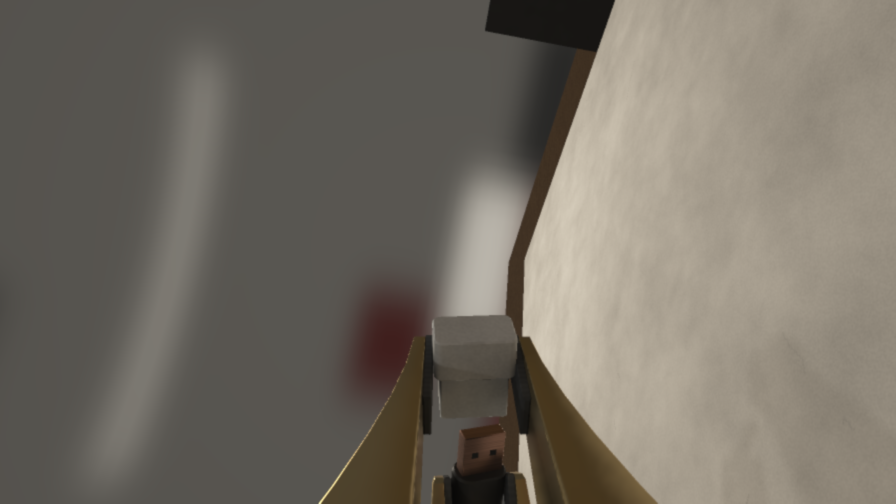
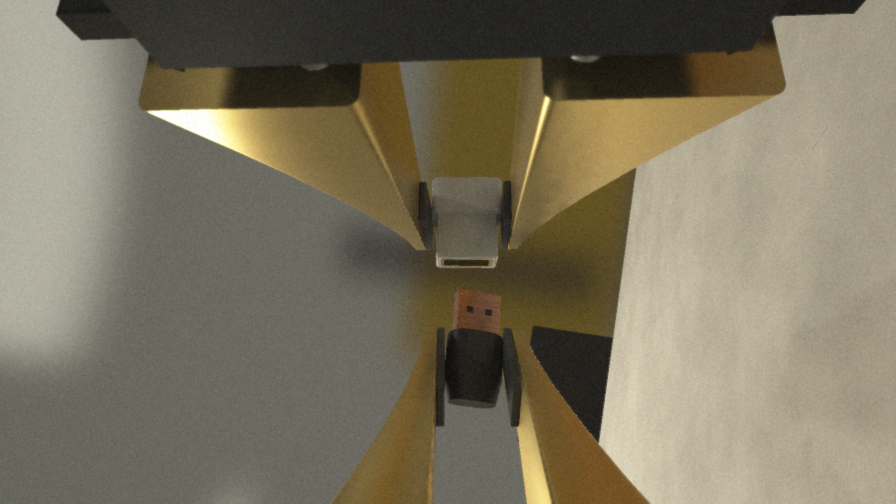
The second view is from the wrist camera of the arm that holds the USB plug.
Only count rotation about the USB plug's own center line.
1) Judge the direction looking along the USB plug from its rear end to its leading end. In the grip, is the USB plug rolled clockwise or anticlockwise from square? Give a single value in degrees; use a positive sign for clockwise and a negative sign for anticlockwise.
16
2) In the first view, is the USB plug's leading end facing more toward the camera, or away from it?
Toward
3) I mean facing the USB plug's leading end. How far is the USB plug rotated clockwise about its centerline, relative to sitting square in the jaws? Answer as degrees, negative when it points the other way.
-16
